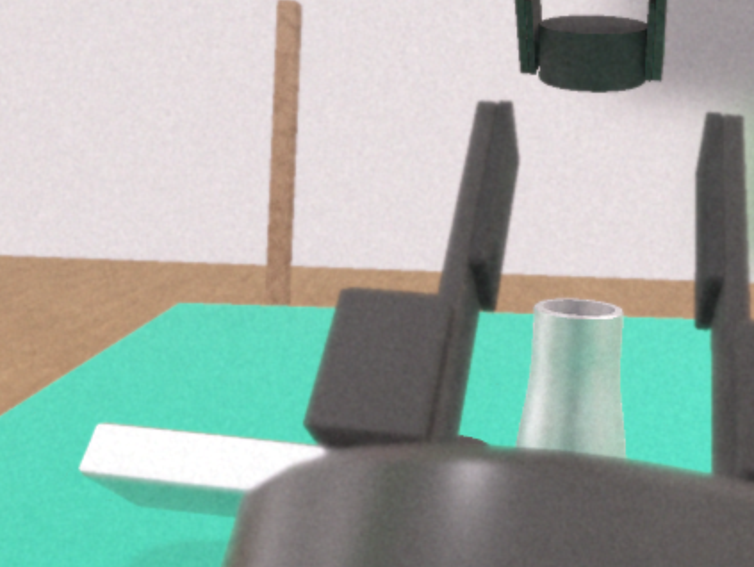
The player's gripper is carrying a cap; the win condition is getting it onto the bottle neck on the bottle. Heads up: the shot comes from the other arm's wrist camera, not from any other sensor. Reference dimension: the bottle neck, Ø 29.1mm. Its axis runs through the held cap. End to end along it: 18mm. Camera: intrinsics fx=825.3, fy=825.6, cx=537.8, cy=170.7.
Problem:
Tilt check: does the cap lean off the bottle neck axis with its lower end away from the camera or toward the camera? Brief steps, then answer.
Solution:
If it were straight, the cap would be seen about 94° from end-on
It's seen about 76° from end-on
Its top leans 94 - 76 = 18° toward the camera, so its lower end points away from the camera
=> away
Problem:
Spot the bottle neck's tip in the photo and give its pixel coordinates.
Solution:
(578, 307)
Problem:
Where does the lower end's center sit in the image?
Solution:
(591, 79)
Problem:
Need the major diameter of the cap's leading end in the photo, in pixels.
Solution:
106
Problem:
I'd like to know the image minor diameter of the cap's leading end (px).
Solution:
25
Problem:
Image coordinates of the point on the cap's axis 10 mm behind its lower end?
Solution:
(593, 48)
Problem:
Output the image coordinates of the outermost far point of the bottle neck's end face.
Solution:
(579, 299)
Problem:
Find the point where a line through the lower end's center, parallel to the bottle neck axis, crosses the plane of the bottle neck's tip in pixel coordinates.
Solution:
(578, 307)
